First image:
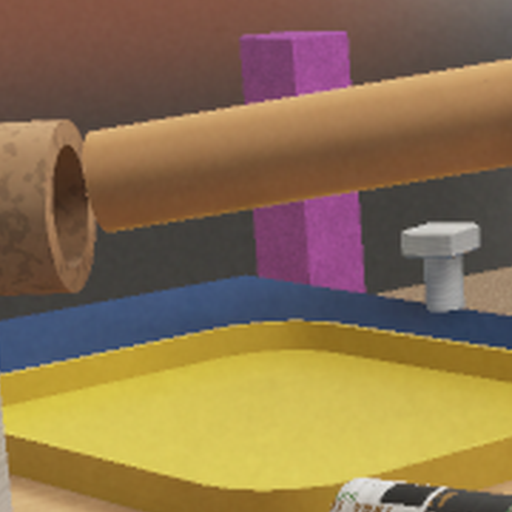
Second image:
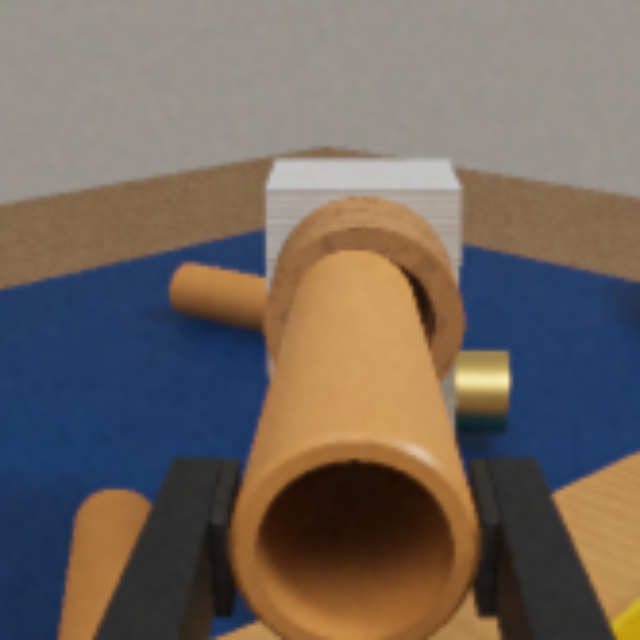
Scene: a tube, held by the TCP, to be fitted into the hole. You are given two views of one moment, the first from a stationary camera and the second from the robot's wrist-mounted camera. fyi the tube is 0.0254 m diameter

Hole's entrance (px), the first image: [70, 206]
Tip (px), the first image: [100, 182]
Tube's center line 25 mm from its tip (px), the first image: [196, 165]
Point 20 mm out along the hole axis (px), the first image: [148, 202]
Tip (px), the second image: [353, 310]
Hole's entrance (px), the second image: [364, 324]
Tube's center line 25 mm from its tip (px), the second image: [353, 335]
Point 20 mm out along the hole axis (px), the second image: [364, 355]
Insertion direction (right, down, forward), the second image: [0.00, -0.23, 0.97]
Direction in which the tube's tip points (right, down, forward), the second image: [0.00, -0.11, 0.99]
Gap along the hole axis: 8.7 mm
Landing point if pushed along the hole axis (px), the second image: [353, 298]
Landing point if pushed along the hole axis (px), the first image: [66, 183]
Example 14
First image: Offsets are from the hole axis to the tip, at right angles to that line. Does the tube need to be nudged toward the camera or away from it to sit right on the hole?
Away from it
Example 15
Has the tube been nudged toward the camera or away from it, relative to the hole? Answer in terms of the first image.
Toward it
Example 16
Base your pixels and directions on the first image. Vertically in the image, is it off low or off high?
High
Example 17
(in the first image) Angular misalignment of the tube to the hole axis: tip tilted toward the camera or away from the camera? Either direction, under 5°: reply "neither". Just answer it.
neither
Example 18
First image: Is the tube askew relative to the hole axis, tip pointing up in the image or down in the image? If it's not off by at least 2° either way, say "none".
Down
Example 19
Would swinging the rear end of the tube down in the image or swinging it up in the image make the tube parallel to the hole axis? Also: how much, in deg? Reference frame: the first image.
7° down
